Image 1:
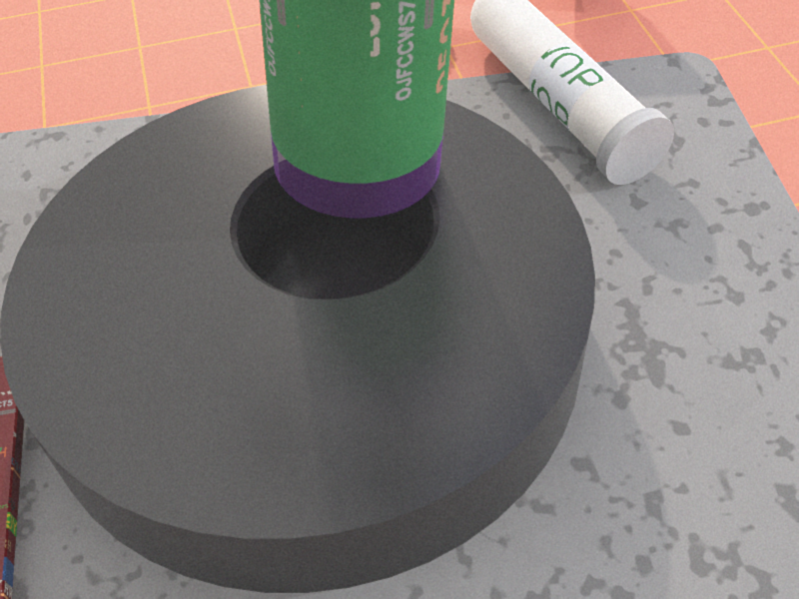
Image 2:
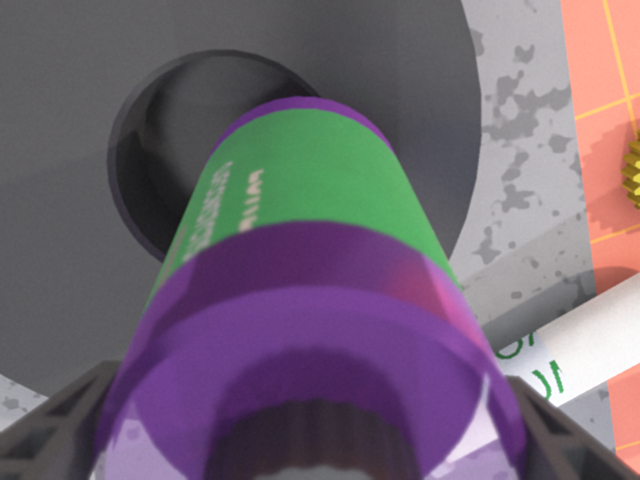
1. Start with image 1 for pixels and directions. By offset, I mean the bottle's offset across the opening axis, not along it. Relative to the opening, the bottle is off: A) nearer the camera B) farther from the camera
B
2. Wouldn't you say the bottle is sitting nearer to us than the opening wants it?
No
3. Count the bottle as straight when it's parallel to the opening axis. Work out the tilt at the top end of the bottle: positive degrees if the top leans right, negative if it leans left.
+4°
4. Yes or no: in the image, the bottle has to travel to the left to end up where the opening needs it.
Yes
